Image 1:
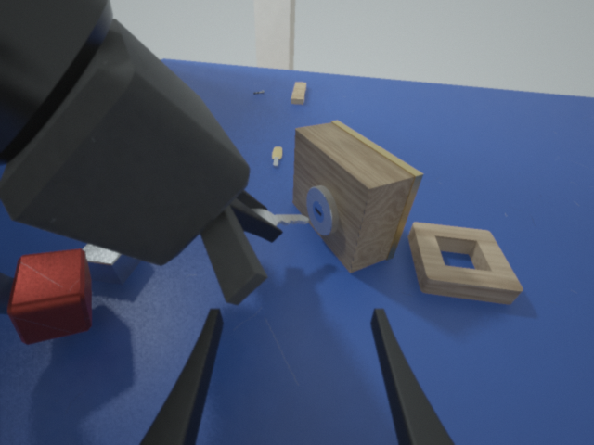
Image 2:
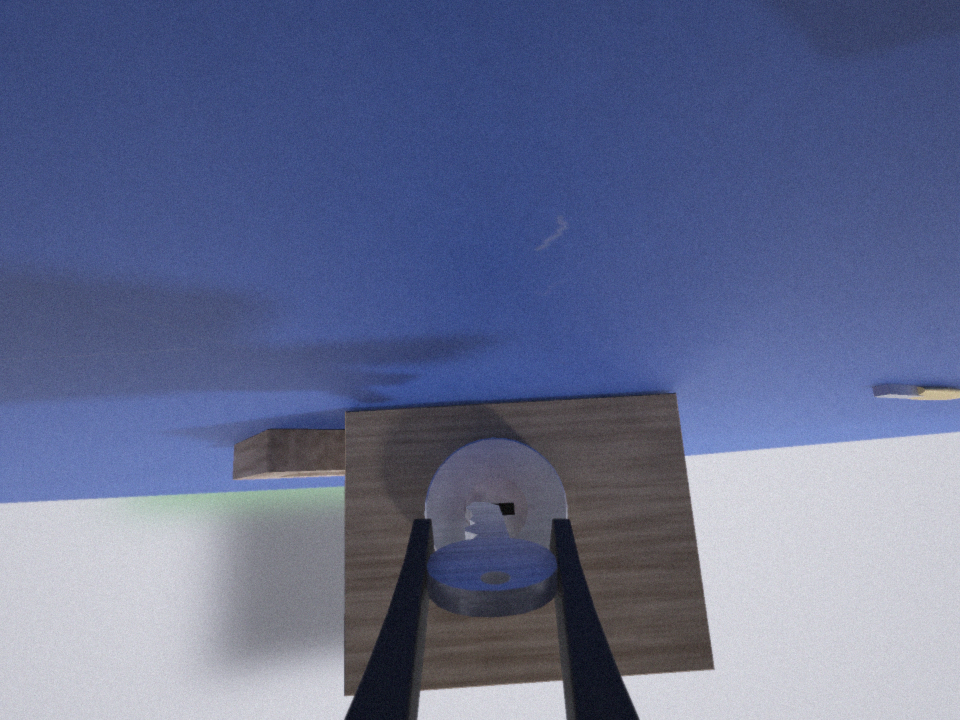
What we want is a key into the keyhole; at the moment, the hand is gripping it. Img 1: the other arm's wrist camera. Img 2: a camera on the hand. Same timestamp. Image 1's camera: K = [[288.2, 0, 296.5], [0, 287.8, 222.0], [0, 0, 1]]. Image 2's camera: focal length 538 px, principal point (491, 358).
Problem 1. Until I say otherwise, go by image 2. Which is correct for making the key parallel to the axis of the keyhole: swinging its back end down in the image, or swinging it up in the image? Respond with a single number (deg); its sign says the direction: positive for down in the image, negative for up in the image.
-15
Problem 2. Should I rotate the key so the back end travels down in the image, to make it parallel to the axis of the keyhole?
No
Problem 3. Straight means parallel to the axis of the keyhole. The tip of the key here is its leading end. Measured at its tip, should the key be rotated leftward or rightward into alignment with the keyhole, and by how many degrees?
Rightward, 4°
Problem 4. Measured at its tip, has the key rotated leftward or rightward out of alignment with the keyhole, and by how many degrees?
Leftward, 4°
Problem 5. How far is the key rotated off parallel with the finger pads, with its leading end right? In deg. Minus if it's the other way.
-5
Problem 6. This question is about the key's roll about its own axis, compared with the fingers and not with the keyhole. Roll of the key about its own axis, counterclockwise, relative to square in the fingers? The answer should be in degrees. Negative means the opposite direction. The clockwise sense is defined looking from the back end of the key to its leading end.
+1
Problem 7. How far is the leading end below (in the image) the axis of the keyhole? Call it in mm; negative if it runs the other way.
-0.7
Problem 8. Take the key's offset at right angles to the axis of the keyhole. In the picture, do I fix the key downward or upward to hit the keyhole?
Fix it downward in the picture.
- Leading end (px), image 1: (307, 220)
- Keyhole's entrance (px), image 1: (318, 211)
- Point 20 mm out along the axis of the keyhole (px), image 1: (288, 220)
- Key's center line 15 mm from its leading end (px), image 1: (285, 220)
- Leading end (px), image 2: (478, 507)
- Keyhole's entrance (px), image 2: (496, 509)
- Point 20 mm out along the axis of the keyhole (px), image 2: (498, 514)
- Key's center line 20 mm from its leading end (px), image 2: (486, 545)
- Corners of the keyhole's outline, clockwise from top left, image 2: (477, 504), (514, 502), (514, 514), (478, 517)
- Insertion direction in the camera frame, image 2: [-0.02, 0.23, 0.97]
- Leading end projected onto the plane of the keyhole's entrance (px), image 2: (478, 506)
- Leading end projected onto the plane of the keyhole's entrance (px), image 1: (321, 216)
